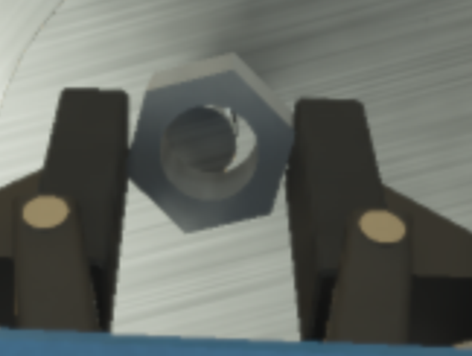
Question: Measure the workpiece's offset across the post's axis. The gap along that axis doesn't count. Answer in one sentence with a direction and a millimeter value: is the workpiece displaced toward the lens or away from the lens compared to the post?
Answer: It is displaced 3 mm toward the lens.
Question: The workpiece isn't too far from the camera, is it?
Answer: No, it isn't.
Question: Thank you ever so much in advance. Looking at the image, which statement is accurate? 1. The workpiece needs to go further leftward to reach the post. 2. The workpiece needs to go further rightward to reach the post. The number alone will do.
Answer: 1
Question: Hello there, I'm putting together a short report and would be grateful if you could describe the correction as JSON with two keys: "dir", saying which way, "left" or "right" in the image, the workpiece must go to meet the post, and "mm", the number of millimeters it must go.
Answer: {"dir": "left", "mm": 2}
